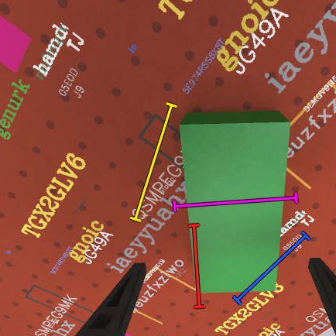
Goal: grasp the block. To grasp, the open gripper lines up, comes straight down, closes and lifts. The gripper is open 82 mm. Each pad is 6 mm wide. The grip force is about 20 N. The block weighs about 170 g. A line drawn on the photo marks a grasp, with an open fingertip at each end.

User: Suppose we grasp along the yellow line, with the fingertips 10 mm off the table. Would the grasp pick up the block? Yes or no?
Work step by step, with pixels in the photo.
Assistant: Open fingertips: (135, 219) and (171, 105)
Way in: clear.
Between the pads: nothing. They close 5 mm to the side of it.
Answer: No
